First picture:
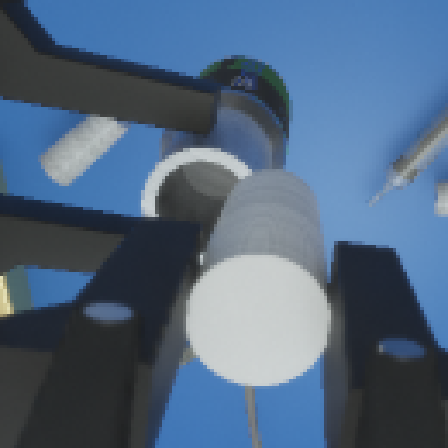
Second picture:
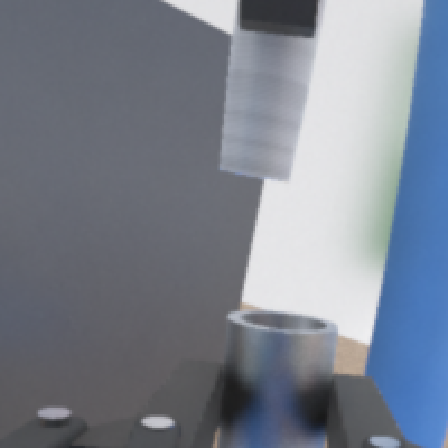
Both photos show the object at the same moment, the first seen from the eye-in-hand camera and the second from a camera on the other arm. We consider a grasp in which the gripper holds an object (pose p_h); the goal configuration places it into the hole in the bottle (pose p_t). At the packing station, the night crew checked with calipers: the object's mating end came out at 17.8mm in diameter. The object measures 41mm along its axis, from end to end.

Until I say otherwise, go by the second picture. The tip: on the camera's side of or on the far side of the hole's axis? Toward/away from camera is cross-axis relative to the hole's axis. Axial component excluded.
far side
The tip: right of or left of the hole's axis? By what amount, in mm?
left, 9.2 mm
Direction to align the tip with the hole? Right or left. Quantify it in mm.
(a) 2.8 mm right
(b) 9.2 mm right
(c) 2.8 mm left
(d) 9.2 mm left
b
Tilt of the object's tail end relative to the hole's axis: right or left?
right
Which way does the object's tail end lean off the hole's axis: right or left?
right
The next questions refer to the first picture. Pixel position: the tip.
(272, 213)
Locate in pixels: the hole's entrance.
(203, 207)
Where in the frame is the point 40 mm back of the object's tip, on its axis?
(258, 316)
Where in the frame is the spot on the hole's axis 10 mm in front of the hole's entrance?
(197, 222)
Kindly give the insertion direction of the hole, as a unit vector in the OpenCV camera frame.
[-0.03, -0.30, 0.95]
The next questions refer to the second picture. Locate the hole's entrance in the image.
(283, 321)
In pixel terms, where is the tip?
(254, 176)
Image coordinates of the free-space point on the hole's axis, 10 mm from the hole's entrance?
(288, 274)
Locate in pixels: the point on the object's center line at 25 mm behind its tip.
(272, 57)
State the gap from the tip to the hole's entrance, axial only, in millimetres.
29.5 mm
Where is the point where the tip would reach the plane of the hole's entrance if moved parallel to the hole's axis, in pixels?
(243, 306)
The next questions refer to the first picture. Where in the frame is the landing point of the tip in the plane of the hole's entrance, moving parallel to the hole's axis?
(277, 171)
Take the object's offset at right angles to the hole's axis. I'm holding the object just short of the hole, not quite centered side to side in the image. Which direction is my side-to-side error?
Rightward.
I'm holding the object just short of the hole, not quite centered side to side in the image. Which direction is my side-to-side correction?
Leftward.
